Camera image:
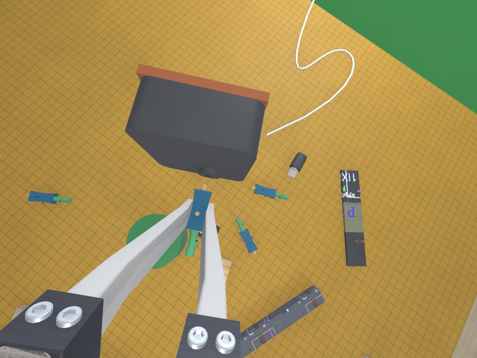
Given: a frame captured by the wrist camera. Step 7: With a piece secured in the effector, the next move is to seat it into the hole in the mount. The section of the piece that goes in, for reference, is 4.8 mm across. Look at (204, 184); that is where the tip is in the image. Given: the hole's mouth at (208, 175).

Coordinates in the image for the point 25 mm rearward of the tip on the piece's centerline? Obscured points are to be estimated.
(198, 215)

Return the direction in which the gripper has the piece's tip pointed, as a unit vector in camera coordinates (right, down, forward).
[0.18, -0.96, 0.20]

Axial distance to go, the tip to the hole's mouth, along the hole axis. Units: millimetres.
7.9 mm

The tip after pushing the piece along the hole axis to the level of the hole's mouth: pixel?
(206, 175)

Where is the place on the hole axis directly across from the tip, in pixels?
(206, 185)

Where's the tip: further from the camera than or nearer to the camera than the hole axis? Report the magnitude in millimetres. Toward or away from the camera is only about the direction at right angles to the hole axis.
Can't tell exactly from this view: probably between 16.0 mm nearer and 3.0 mm further. A closer look or another angle would help.

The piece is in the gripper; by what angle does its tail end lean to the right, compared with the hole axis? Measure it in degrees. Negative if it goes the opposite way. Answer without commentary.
0
